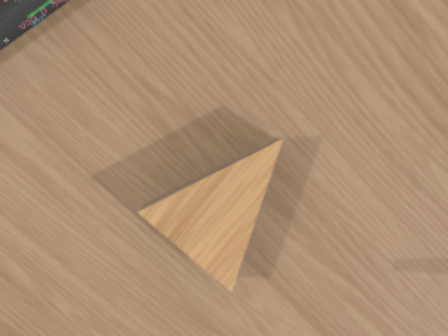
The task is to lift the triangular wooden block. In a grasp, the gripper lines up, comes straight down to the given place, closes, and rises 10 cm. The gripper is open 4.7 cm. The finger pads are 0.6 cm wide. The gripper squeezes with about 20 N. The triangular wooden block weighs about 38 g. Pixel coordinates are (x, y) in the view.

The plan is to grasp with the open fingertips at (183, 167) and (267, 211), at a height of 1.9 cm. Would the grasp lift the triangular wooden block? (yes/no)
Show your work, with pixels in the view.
Way in: clear.
The fingers overlap it by 1.1 cm from their tips.
Width at the pads: 3.2 cm
Once gripped, the pads press on it about 25° from head-on.
Weight: about 38 g
Center of mass: (215, 213), 1.3 cm horizontally from the middle of where it's gripped
The pads can hold that.
Answer: yes
